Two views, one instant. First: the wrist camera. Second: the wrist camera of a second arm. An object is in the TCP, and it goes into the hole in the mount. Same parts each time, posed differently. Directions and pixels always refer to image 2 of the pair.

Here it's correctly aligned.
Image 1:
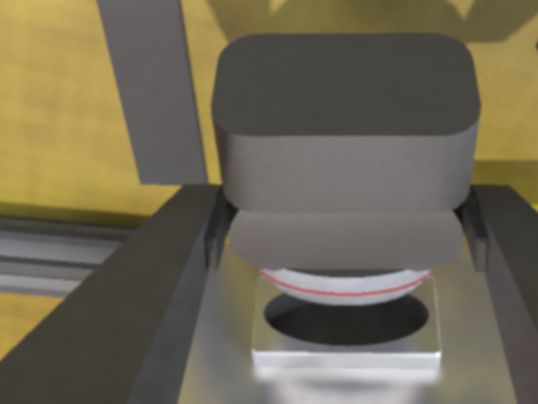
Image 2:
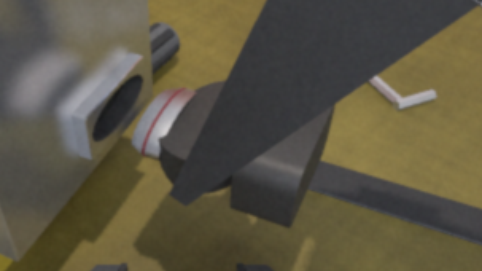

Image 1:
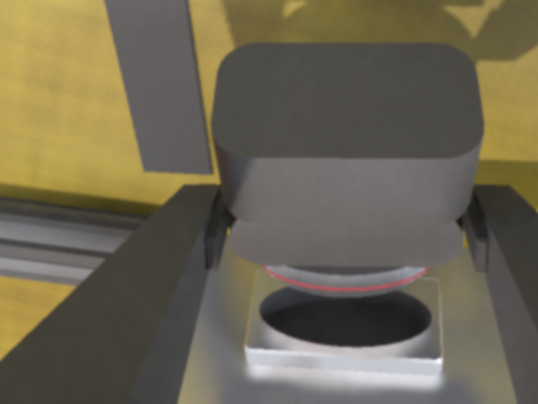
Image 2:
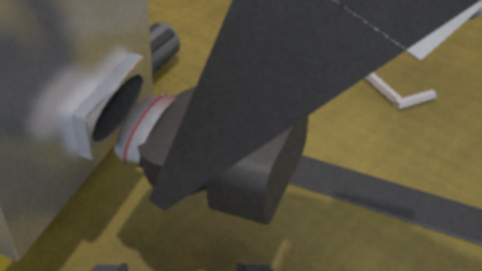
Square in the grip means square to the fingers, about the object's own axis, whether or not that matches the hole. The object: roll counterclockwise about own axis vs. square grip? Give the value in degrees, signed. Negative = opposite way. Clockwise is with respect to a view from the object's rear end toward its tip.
0
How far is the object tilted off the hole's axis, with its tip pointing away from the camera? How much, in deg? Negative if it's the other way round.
+4

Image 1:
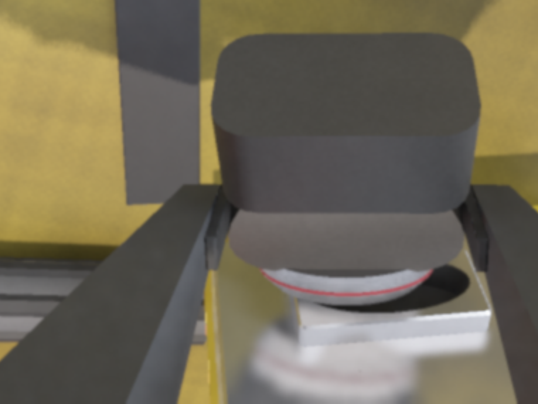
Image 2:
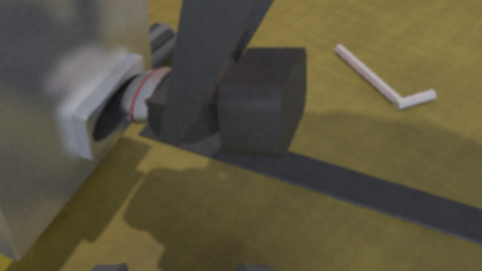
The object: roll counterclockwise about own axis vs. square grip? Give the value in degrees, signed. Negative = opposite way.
0
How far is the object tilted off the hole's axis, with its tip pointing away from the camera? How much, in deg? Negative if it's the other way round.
+2

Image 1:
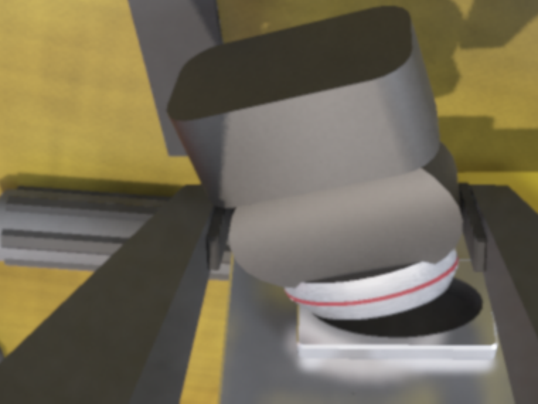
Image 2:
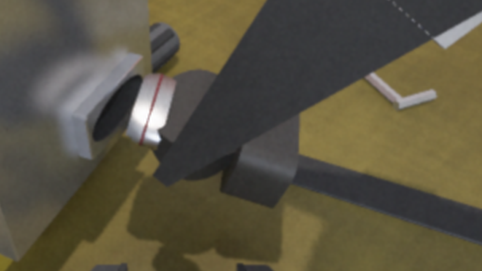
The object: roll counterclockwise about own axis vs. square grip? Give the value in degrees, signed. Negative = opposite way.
-3
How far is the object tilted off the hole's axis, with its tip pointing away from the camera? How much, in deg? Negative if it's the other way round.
-23

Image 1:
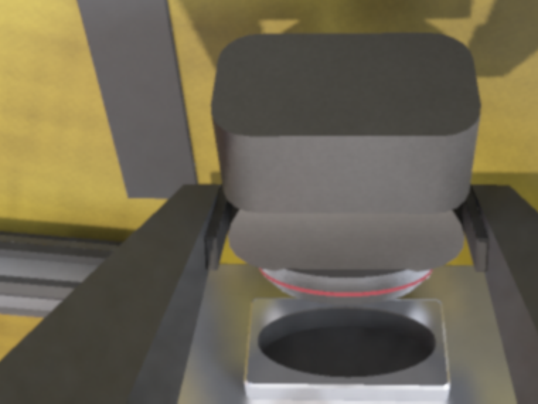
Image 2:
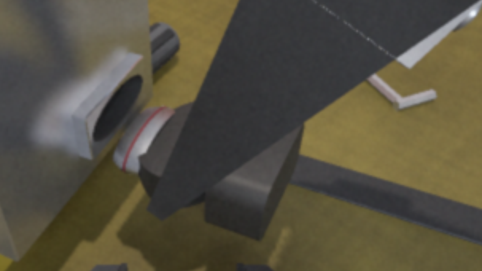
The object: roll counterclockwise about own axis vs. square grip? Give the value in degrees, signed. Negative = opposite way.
0
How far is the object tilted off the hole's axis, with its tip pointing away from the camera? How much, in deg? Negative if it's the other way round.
0
